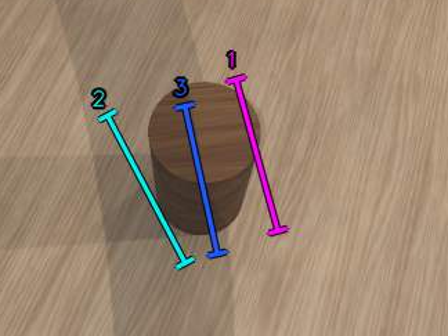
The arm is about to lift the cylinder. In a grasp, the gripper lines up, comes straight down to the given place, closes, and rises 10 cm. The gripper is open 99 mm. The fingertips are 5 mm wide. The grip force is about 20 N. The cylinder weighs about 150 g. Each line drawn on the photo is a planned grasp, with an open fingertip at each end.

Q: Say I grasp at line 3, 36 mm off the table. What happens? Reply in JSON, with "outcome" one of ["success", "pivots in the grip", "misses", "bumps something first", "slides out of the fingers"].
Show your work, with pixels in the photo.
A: Open fingertips: (184, 106) and (217, 253)
Way in: clear.
The fingers overlap it by 58 mm from their tips.
Width at the pads: 58 mm
Once gripped, the pads press on it head-on.
Weight: about 150 g
Center of mass: (201, 165), 3 mm horizontally from the middle of where it's gripped
The pads can hold that.
Answer: {"outcome": "success"}
